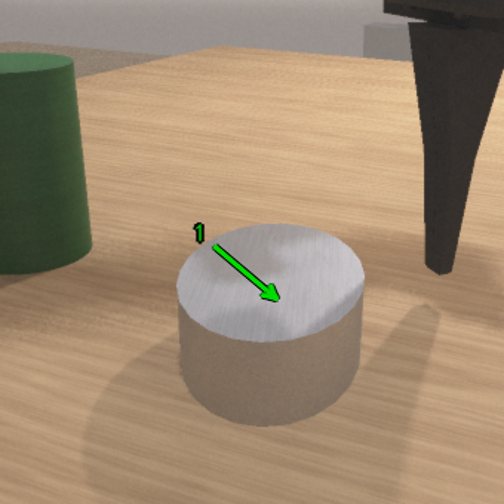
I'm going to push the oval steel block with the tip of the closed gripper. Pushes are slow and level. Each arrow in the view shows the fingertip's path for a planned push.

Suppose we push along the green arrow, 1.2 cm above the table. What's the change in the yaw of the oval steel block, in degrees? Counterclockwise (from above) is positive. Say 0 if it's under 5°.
-12
